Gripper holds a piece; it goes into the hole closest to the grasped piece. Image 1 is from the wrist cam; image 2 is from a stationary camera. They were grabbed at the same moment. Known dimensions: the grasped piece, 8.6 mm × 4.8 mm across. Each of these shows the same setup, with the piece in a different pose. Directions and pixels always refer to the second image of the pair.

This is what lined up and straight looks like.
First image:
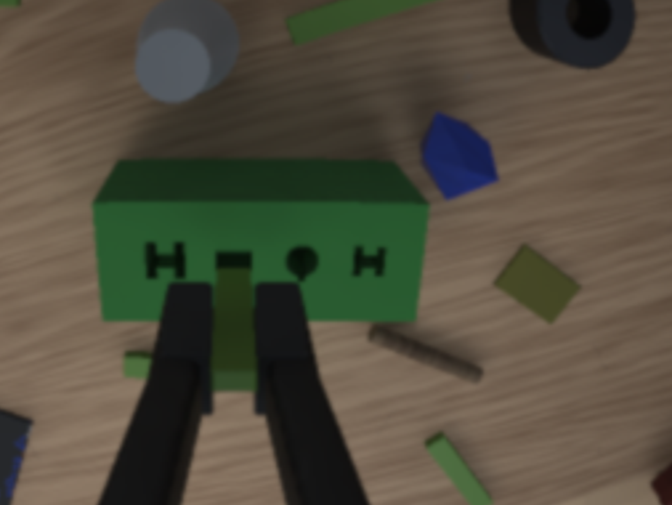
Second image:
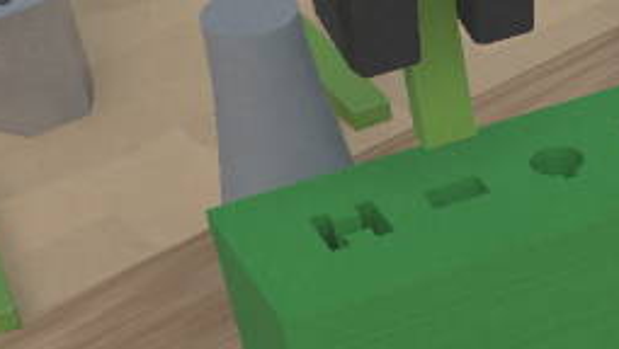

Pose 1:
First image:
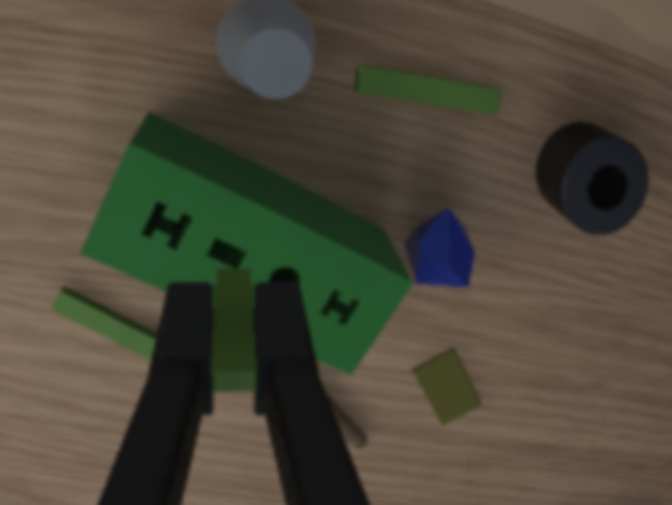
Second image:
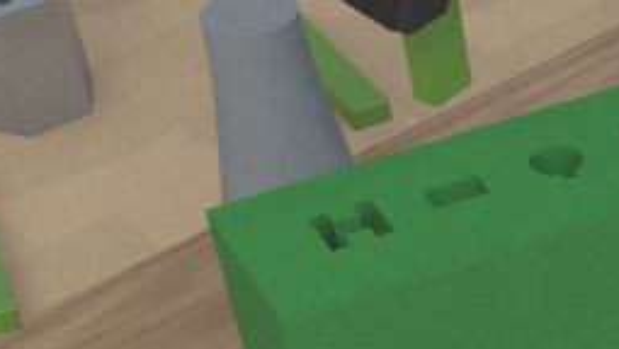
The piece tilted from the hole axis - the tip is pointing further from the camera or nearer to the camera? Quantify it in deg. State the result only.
0.0°

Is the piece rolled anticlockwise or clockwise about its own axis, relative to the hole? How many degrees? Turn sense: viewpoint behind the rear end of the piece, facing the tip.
27.0° anticlockwise

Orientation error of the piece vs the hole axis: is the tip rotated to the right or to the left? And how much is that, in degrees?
0.0°

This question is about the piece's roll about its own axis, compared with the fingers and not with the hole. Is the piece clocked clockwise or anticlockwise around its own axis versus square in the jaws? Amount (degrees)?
0.0°
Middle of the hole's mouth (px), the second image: (456, 192)

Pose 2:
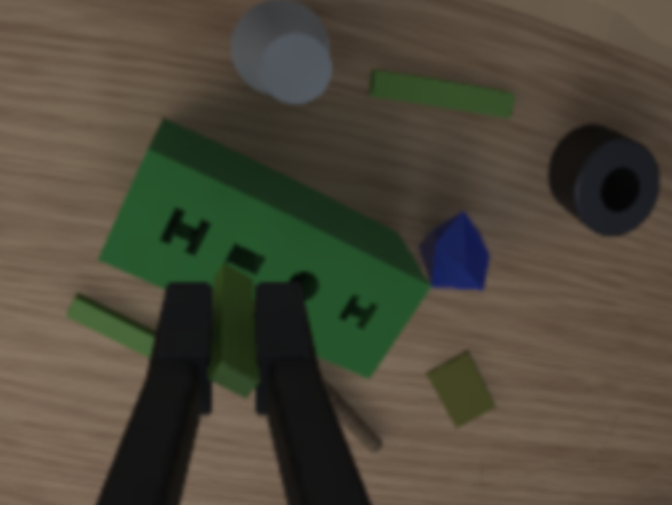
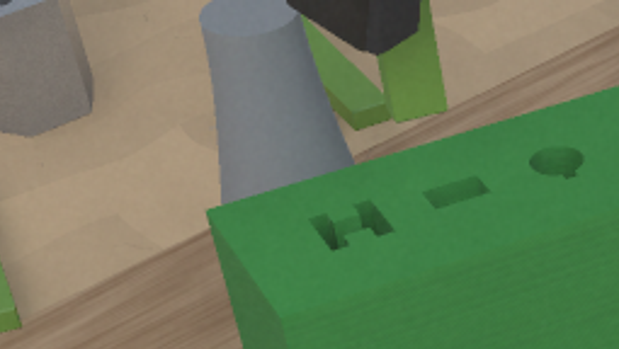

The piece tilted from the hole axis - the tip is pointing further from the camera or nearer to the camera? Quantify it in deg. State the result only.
0.0°

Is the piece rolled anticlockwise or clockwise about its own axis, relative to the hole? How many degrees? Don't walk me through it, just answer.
5.3° clockwise

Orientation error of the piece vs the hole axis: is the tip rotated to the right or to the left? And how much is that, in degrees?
0.0°

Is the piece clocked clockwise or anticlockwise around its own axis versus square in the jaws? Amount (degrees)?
31.7° clockwise
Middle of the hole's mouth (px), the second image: (456, 192)
